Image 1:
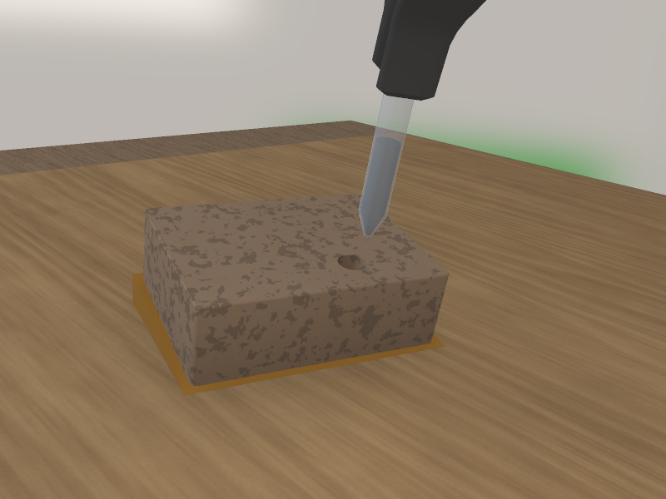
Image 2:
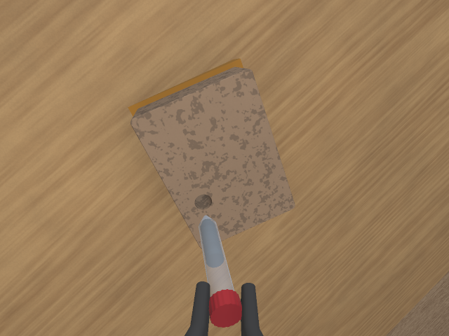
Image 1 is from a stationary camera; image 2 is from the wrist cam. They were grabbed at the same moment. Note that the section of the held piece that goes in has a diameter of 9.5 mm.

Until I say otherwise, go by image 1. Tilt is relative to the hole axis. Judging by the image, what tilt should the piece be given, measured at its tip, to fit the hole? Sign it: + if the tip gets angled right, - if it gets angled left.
1.5°
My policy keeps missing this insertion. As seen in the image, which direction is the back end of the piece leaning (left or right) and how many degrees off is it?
Right, 1.5 degrees
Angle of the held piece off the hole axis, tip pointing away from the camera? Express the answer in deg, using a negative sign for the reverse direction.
0.1
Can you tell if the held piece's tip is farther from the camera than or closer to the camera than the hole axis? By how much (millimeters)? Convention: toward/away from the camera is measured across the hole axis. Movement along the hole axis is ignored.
0.6 mm farther
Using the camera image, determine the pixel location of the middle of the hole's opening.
(352, 262)
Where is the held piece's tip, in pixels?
(367, 235)
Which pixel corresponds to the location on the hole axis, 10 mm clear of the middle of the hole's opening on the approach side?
(357, 236)
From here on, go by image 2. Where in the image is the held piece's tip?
(205, 217)
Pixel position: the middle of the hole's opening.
(203, 202)
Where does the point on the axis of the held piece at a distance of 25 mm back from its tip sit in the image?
(212, 247)
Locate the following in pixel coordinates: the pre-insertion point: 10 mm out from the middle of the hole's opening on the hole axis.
(205, 211)
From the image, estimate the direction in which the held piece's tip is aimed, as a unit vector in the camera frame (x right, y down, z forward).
[-0.18, -0.40, 0.90]
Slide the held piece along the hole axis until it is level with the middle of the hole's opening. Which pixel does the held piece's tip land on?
(203, 207)
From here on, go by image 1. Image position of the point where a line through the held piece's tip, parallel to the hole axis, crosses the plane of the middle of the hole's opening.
(362, 263)
